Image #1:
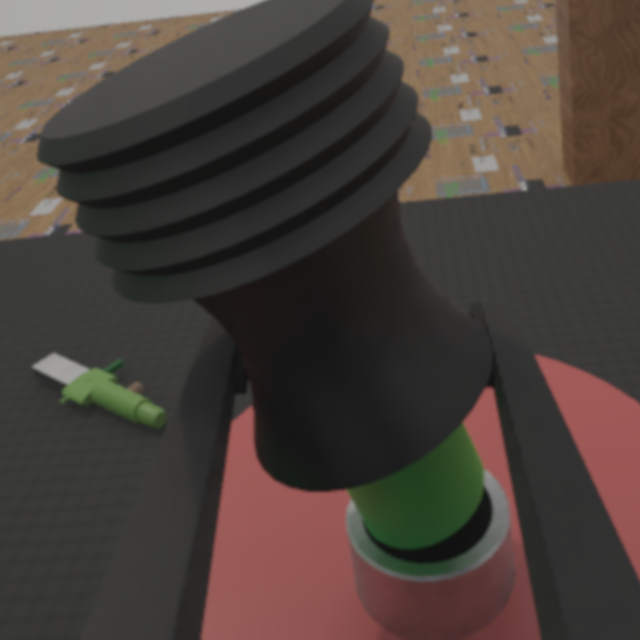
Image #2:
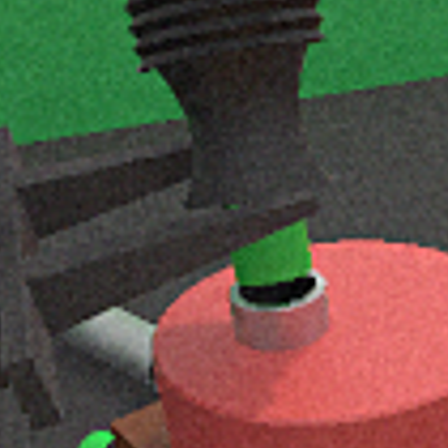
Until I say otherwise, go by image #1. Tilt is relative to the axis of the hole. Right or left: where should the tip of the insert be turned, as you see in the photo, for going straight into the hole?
left

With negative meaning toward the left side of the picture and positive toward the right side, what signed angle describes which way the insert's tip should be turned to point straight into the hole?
-17°
